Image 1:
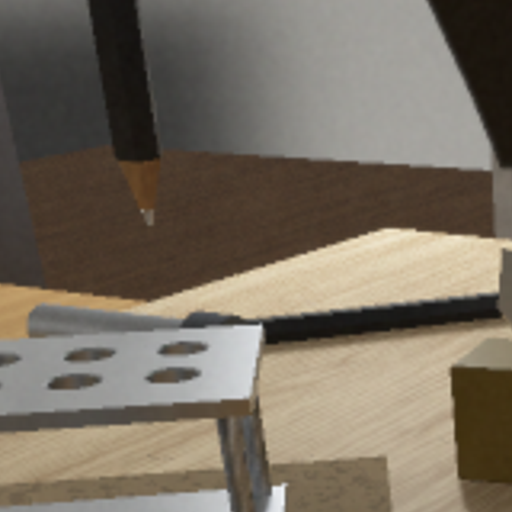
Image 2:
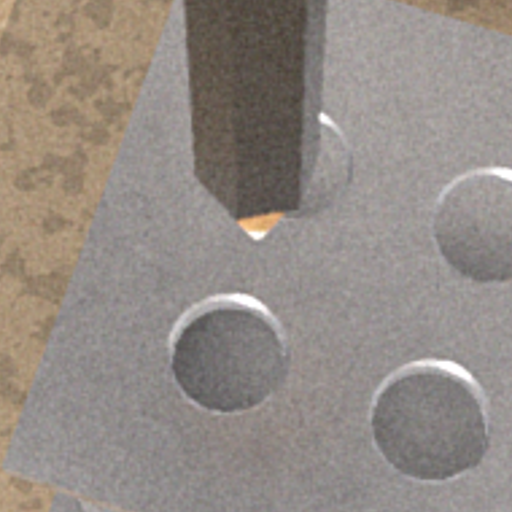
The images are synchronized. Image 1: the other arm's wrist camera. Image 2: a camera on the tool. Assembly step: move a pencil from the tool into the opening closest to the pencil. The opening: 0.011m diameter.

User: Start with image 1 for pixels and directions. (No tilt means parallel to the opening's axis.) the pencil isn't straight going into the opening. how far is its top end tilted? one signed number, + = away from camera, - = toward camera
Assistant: -7°

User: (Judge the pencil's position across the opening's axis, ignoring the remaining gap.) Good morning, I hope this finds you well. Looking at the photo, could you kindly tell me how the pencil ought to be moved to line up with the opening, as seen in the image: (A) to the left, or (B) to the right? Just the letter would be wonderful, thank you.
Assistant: B

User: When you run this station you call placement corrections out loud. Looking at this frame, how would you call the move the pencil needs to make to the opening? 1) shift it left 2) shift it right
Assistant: 2

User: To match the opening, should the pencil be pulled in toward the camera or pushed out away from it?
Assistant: Pushed out

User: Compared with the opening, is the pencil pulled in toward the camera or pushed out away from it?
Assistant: Pulled in

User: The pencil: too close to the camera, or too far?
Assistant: Too close
